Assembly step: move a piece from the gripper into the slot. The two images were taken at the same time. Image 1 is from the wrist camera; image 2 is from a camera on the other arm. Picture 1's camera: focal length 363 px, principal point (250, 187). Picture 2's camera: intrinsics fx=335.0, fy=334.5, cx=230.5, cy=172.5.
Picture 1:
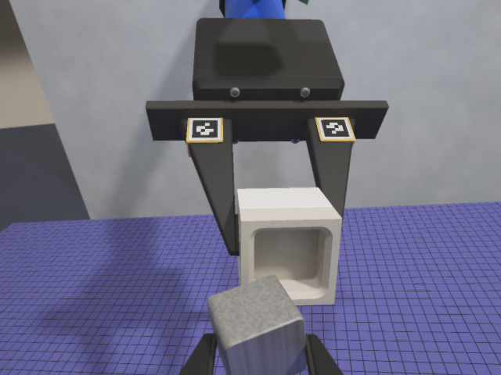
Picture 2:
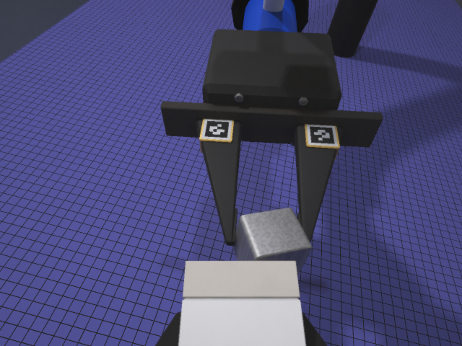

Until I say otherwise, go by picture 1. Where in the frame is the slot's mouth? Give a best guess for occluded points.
(290, 264)
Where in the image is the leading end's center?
(245, 310)
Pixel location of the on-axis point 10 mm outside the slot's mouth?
(295, 280)
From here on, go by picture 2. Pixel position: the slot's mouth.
(239, 279)
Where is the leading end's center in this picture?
(278, 268)
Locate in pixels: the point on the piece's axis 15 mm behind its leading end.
(265, 238)
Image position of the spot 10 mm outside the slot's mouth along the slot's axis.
(239, 253)
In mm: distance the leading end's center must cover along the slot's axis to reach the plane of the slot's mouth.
9 mm
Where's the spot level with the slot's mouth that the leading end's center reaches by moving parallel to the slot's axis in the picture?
(280, 290)
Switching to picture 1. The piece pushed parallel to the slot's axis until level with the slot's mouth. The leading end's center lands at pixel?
(244, 295)
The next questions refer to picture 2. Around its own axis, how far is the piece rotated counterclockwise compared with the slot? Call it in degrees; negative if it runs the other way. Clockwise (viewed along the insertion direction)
8.5
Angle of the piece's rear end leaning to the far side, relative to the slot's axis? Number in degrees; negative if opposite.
5.7
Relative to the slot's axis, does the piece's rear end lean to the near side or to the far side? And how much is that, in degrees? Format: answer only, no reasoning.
5.7° to the far side
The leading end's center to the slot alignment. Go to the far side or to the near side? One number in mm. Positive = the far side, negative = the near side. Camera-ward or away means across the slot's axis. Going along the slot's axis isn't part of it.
-14
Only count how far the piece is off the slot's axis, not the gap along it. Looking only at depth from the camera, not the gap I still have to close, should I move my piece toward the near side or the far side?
Toward the near side.
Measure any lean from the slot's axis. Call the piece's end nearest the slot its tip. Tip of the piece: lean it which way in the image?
Left
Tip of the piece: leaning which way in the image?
Right
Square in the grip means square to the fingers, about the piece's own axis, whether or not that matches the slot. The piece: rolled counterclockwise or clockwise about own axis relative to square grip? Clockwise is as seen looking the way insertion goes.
Counterclockwise
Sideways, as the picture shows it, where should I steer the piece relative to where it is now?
Further left
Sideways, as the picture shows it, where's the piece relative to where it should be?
Too far right
